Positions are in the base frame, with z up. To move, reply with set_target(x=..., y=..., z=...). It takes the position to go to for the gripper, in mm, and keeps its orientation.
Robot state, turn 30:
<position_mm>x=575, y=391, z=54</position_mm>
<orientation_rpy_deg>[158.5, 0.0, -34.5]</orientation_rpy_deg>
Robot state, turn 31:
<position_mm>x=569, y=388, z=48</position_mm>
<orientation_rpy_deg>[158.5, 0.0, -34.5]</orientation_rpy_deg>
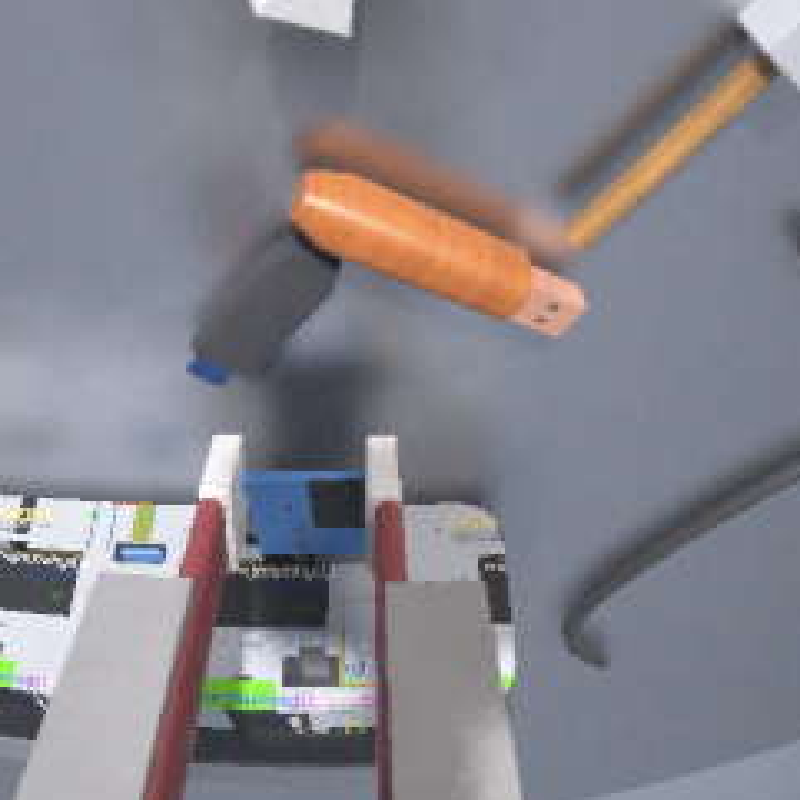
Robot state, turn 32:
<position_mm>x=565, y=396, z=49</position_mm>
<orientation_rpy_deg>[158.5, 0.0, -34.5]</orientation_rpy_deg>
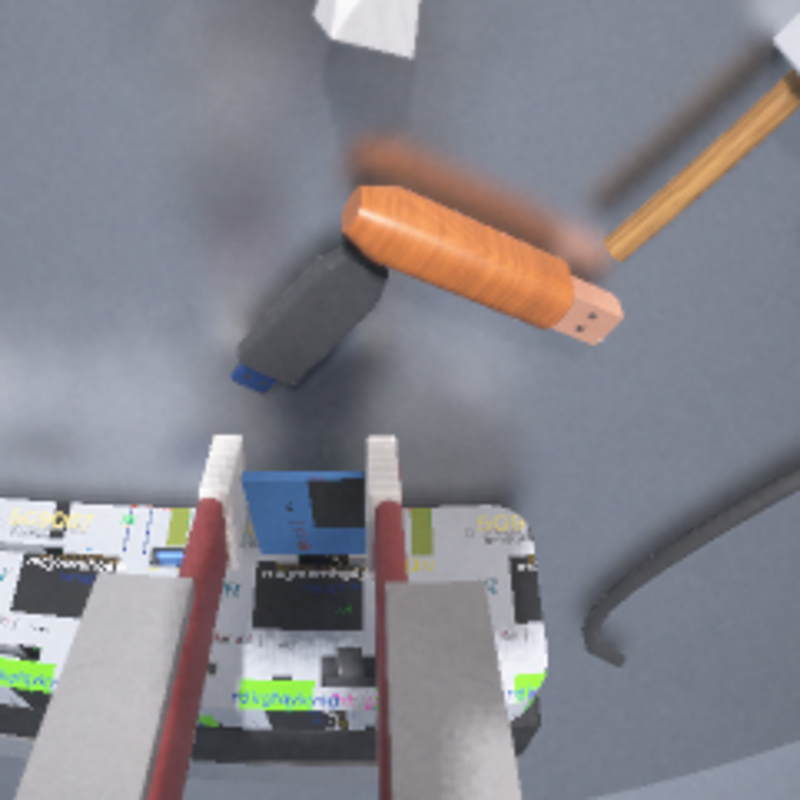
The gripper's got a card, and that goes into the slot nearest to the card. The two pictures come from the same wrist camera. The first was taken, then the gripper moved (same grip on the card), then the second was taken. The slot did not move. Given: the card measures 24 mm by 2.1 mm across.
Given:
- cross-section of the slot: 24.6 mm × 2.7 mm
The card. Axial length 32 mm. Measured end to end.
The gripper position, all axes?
x=565, y=396, z=49
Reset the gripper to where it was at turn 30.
set_target(x=575, y=391, z=54)
